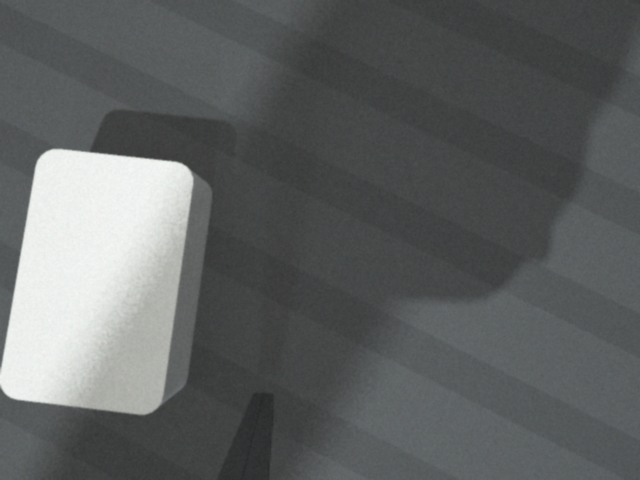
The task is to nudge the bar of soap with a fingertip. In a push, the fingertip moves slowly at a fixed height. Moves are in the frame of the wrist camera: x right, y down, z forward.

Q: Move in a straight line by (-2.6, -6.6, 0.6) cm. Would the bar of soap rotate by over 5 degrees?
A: Yes
